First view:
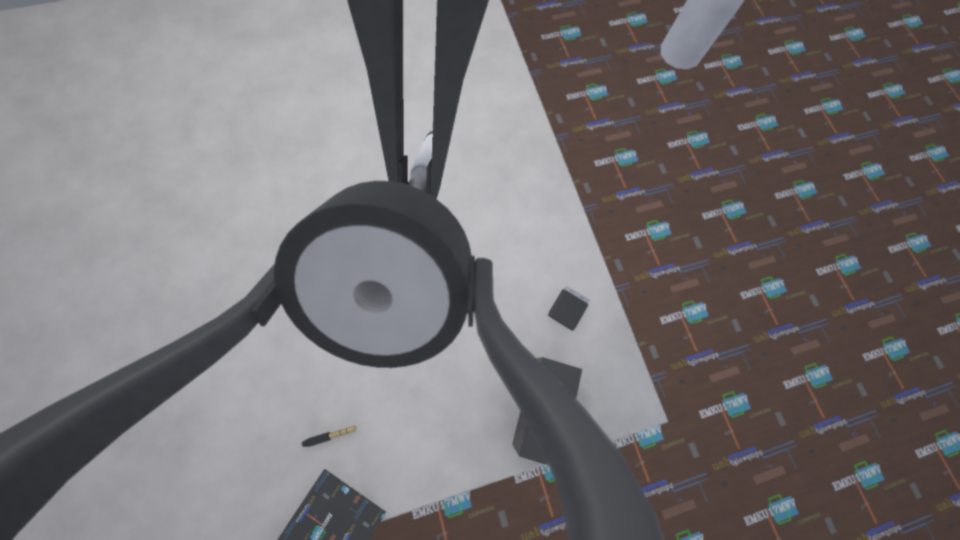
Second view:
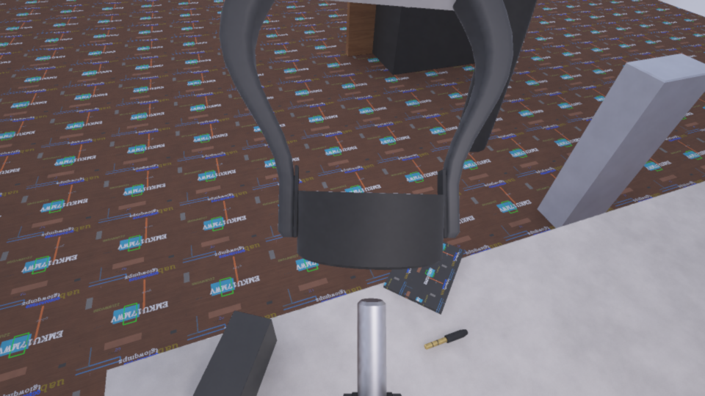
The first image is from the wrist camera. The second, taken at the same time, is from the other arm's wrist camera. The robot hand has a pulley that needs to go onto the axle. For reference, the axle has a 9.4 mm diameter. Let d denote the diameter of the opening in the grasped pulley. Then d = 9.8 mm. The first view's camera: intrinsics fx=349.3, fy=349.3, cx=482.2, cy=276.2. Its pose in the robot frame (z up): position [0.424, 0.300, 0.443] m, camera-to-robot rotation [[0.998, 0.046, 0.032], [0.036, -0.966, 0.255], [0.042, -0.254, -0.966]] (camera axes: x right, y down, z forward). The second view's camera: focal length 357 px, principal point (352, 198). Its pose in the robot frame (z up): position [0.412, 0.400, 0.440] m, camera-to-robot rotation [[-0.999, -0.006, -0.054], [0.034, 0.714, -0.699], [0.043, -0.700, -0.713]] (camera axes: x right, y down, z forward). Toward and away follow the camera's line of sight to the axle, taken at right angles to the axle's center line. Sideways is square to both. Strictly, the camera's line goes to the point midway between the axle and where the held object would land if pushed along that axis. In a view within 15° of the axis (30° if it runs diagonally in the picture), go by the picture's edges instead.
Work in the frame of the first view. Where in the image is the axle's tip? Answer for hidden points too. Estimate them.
(400, 235)
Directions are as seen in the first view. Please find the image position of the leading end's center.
(392, 259)
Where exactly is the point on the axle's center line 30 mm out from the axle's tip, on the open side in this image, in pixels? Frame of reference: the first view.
(378, 292)
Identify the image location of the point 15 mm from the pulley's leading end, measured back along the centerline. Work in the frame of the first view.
(379, 285)
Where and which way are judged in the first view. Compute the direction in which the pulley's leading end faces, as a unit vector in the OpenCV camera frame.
[0.02, -0.50, 0.87]
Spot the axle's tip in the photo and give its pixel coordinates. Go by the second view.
(371, 300)
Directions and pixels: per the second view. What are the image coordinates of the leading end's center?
(369, 254)
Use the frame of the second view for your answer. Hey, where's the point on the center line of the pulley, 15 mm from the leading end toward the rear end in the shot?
(370, 209)
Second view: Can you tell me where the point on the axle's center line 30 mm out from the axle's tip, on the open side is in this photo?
(371, 209)
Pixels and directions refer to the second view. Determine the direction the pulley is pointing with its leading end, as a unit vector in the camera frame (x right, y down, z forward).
[-0.03, 1.00, 0.02]
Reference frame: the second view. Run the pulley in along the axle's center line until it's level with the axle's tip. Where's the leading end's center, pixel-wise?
(369, 300)
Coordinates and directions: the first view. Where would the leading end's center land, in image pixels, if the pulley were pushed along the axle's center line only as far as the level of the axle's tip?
(402, 234)
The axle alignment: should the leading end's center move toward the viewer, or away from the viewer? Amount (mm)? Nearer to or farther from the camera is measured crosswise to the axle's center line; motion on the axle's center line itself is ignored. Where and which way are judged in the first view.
away, 0.6 mm
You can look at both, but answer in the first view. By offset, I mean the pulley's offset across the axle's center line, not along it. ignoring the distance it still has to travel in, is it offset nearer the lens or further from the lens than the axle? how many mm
nearer the lens, 0.6 mm
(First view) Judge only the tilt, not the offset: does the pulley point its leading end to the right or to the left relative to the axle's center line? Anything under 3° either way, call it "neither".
right
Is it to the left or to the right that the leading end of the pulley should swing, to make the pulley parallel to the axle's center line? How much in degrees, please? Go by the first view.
left, 4°
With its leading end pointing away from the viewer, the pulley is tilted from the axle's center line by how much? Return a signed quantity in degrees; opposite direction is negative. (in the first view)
6
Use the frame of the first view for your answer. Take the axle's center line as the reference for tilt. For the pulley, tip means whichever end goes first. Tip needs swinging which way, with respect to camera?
Toward the camera.
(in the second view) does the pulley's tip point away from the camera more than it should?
yes
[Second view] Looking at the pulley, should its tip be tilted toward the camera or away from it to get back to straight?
toward
